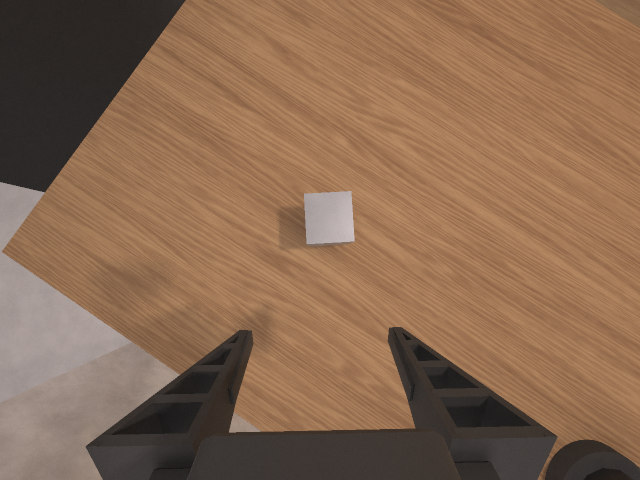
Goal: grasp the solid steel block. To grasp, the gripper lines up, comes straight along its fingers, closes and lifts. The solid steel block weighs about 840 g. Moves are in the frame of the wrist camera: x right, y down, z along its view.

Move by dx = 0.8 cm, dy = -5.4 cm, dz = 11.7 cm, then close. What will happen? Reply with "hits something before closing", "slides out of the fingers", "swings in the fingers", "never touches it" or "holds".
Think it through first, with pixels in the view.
Open fingertips: [295, 227] and [363, 226]
Their height above the table: 5.2 cm
Way in: clear.
The fingers overlap it by 1.2 cm from their tips.
Width at the pads: 4.0 cm
Once gripped, the pads press on it head-on.
Weight: about 840 g
Center of mass: [327, 222]
The pads can hold that.
Answer: holds
